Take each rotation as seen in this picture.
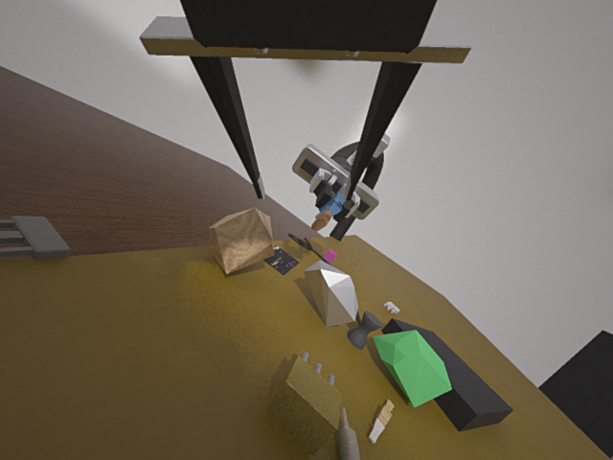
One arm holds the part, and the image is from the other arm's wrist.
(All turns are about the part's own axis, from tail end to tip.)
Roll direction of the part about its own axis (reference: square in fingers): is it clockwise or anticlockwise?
clockwise
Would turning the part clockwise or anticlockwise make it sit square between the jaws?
anticlockwise
